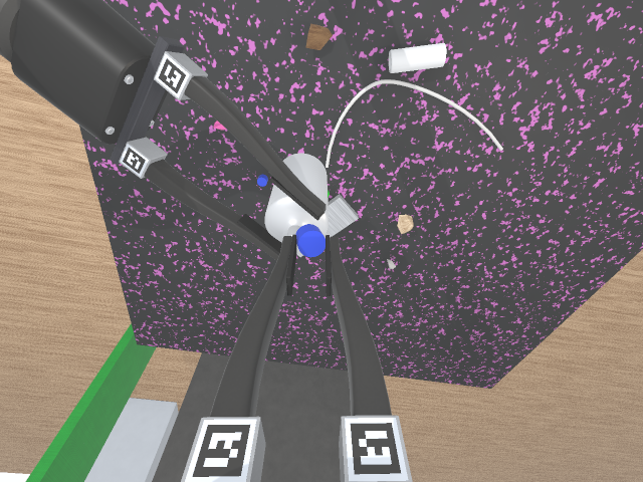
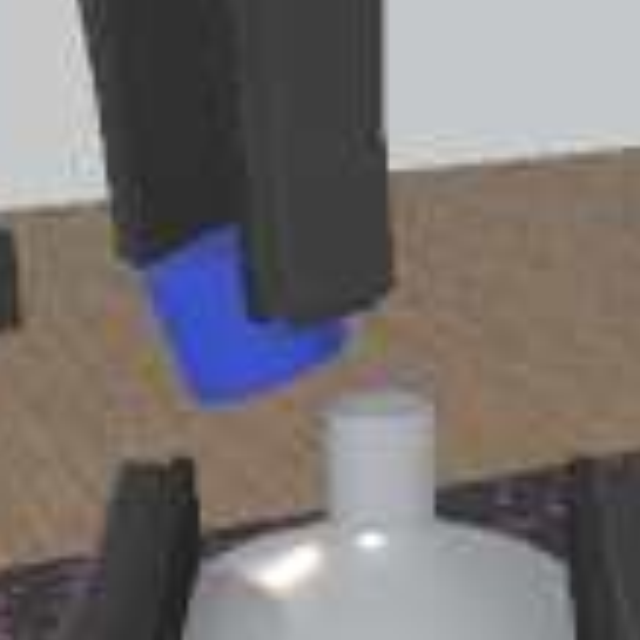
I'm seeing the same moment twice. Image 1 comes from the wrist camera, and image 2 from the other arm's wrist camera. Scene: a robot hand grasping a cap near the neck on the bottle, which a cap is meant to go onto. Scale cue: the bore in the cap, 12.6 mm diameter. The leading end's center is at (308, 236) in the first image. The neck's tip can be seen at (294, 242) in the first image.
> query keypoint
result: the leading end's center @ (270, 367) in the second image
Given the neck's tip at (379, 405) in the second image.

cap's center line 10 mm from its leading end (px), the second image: (232, 275)
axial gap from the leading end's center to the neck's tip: 2.9 mm
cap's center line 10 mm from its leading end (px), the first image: (311, 242)

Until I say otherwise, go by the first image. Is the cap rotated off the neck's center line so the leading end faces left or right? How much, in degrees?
left, 10°

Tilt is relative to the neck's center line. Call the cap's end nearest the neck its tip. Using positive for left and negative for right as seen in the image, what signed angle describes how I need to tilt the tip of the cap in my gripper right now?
-10°
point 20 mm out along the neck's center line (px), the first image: (292, 262)

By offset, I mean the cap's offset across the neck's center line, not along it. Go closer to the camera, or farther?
Farther.

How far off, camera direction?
7.5 mm too close to the camera.
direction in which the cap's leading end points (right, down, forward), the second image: [0.34, 0.88, 0.33]
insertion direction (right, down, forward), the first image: [-0.02, -0.60, 0.80]
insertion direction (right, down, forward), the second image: [0.00, 0.94, 0.34]

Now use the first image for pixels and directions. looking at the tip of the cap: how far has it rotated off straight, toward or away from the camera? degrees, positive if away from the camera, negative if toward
+18°

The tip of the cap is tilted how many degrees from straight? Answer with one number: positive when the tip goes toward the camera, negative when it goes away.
-18°
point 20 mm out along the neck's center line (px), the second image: (377, 203)
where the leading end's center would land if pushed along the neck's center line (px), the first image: (308, 233)

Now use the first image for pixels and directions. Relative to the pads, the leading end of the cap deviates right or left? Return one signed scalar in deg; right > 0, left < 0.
-12
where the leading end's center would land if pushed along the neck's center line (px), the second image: (271, 395)

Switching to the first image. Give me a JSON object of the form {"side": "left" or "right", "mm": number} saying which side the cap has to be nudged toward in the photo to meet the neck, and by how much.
{"side": "left", "mm": 8.6}
